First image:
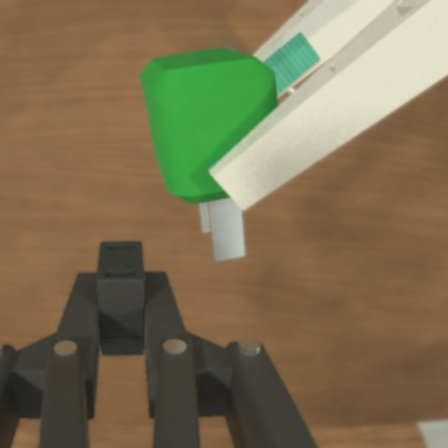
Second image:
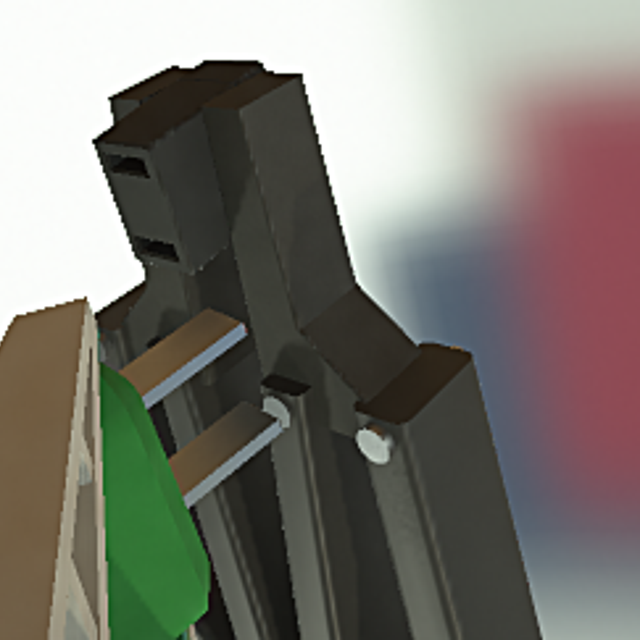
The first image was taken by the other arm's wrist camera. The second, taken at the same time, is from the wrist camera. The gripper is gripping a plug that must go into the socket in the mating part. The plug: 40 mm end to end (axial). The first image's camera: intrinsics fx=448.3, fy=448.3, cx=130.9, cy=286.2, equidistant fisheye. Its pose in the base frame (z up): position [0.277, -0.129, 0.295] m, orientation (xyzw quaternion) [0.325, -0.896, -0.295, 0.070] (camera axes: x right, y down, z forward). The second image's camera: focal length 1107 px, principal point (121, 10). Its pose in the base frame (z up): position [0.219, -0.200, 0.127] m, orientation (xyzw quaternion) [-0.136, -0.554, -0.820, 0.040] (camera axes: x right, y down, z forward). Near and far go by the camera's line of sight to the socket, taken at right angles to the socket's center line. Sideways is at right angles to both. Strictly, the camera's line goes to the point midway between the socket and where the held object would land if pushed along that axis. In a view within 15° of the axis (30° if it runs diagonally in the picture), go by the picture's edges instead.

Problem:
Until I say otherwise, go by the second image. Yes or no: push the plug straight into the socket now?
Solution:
No. Swing the plug's back end 6.1 deg down in the image and 8.5 deg closer to the camera, pivoting on its tip. Roll it 2.7 deg clockwise, as seen from its back end. Shift the plug 22.2 mm up in the image and 11.3 mm farther from the camera. Then slide it straight in.
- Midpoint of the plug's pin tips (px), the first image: (222, 243)
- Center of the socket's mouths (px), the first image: (120, 258)
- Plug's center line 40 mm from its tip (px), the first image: (198, 57)
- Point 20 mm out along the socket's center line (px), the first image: (118, 183)
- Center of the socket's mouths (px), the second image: (141, 207)
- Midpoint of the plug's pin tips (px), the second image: (247, 366)
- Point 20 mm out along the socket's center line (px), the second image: (28, 296)
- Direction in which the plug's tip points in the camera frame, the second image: [0.79, -0.42, 0.46]
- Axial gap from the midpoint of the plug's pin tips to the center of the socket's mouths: 10.2 mm
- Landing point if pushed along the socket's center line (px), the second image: (300, 313)
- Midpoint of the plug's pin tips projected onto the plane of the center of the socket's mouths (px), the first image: (217, 282)

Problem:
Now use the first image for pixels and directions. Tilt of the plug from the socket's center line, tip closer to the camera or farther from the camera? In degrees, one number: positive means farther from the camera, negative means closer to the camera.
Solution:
1.3
